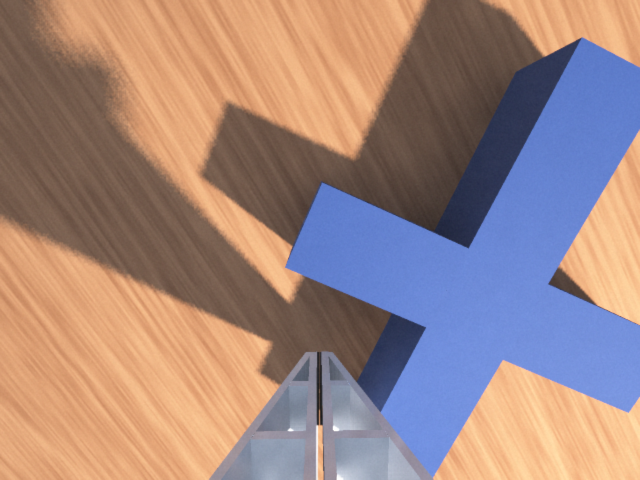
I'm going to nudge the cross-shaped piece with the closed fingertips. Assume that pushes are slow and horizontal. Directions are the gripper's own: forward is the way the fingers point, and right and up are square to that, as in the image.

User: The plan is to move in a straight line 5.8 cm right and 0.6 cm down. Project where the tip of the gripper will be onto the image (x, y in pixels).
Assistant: [472, 382]

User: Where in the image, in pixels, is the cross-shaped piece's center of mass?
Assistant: [465, 289]

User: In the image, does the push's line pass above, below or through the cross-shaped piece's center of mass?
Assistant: Below it

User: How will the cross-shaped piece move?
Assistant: It slides, and turns counterclockwise by about 30° (seen from above).
